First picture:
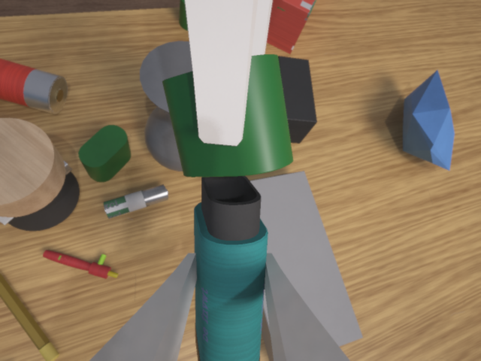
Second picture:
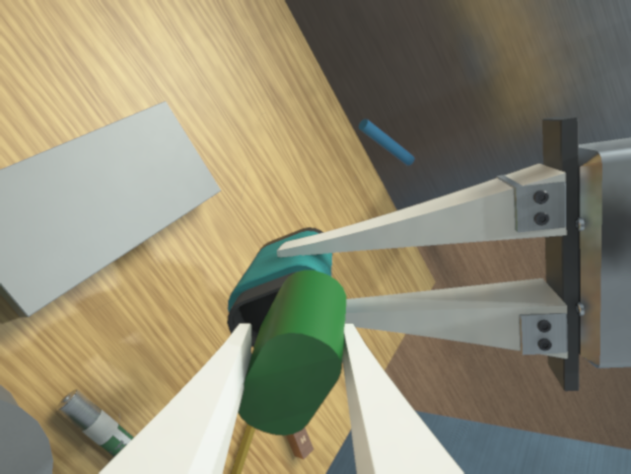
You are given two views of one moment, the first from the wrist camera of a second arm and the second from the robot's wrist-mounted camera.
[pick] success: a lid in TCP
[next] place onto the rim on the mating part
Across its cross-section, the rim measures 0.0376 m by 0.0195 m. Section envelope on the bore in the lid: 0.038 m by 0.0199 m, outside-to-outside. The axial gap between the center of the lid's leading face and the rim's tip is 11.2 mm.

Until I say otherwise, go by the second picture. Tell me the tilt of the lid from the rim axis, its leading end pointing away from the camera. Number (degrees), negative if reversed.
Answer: -14
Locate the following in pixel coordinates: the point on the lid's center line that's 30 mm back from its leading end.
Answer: [287, 381]
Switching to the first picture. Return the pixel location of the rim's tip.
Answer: [229, 186]
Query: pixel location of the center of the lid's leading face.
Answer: [235, 167]
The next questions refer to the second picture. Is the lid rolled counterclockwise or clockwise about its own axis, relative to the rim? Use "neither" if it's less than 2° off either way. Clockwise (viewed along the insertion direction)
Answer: counterclockwise
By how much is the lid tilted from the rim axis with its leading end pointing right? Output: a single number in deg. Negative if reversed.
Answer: 0
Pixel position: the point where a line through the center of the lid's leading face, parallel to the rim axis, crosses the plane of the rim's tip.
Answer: [304, 305]
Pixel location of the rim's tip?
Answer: [274, 315]
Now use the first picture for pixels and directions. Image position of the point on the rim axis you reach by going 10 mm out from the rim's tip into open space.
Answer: [229, 161]
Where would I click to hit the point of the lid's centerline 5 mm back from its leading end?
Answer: [233, 153]
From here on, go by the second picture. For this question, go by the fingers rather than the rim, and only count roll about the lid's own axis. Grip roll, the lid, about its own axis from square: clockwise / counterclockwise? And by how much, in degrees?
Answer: clockwise, 24°
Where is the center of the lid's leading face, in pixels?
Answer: [301, 317]
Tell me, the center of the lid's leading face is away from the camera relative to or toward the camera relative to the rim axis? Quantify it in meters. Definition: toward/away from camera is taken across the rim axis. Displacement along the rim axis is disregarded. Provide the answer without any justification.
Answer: toward, 0.0071 m
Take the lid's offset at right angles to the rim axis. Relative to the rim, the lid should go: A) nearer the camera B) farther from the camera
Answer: B
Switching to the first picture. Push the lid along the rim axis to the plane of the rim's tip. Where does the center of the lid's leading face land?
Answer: [235, 197]
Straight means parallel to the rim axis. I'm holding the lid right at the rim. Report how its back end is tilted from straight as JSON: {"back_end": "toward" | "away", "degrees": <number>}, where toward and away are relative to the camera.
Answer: {"back_end": "away", "degrees": 6}
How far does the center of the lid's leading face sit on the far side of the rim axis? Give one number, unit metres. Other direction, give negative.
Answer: -0.0121
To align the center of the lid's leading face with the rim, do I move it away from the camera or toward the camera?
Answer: away
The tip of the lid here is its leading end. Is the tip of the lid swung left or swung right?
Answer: It's swung right.
